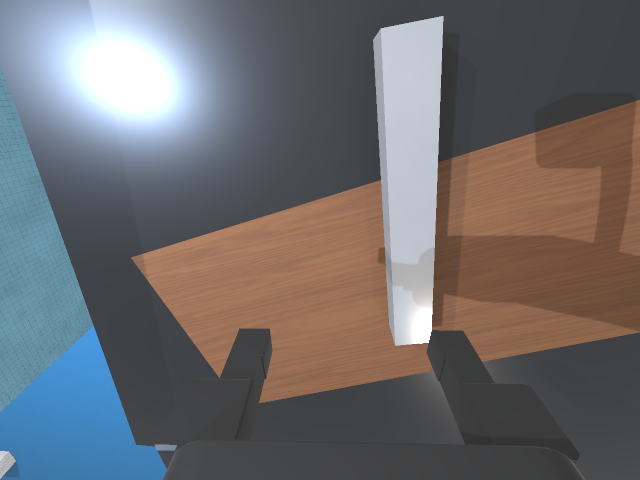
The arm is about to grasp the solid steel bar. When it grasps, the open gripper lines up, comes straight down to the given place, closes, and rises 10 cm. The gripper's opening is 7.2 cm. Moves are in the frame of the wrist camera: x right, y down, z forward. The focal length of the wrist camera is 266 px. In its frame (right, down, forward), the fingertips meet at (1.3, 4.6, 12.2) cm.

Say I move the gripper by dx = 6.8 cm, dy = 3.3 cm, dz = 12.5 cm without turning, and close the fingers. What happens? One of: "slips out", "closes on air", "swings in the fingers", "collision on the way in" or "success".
swings in the fingers

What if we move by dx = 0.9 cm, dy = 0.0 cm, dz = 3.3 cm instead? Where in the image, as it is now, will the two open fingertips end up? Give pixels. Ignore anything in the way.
(297, 318) and (421, 319)

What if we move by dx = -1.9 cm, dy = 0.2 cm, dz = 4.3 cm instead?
(254, 316) and (369, 317)

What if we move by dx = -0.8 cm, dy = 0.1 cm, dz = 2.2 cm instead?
(263, 325) and (396, 326)

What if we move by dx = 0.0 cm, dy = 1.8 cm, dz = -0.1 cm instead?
(270, 380) and (429, 383)

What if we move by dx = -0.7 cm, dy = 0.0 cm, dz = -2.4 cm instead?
(241, 363) and (436, 366)

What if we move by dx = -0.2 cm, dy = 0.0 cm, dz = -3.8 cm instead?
(245, 383) and (472, 387)

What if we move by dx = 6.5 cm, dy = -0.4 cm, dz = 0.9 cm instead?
(406, 325) and (555, 327)

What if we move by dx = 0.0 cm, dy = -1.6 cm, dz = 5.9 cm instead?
(287, 283) and (393, 284)
